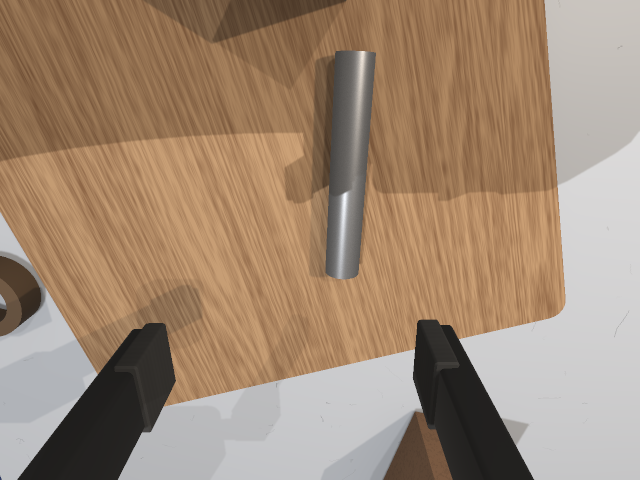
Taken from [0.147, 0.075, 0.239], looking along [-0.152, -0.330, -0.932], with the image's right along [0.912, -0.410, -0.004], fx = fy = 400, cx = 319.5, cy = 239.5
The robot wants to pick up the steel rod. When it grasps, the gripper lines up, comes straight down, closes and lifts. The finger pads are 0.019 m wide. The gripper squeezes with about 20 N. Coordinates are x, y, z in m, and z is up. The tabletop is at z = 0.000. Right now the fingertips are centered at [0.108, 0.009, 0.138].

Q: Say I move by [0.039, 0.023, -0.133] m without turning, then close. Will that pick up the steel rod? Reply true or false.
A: true

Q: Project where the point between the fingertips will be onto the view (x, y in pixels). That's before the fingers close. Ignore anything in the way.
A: [351, 155]
